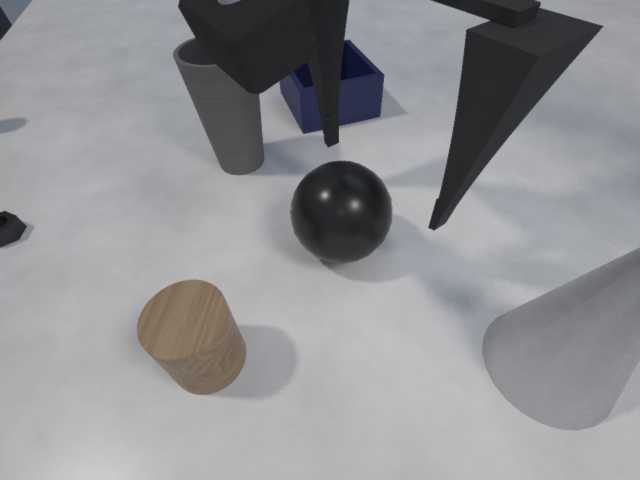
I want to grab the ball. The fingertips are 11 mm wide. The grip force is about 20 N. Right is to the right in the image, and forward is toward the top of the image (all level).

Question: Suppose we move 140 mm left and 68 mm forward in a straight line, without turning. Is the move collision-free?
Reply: No
